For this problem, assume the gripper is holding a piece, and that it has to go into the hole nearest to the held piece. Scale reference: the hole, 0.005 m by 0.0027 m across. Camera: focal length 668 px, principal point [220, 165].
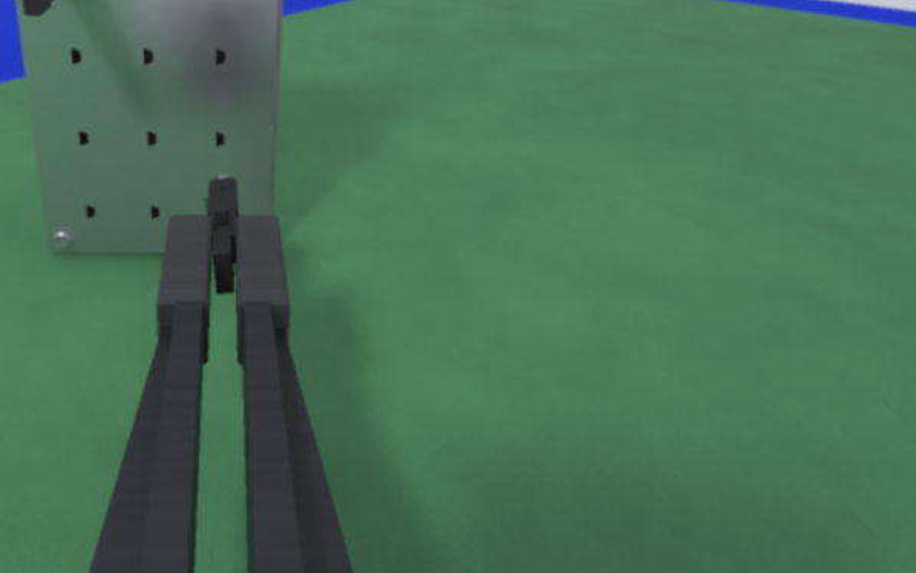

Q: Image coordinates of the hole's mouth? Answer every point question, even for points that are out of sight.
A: [220, 139]

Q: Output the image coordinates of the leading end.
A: [223, 181]

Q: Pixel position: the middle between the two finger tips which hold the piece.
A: [223, 243]

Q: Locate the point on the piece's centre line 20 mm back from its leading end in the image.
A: [223, 215]

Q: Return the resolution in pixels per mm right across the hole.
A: 3.2

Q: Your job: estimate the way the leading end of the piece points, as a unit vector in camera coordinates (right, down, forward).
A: [0.01, -0.40, 0.92]

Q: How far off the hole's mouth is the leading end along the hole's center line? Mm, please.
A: 28.0 mm

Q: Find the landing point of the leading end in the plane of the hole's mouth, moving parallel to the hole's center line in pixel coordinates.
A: [224, 139]

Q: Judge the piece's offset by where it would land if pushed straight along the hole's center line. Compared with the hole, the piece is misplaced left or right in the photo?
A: Right

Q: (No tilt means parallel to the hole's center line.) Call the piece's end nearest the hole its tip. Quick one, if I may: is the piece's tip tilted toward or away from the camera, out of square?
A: Away
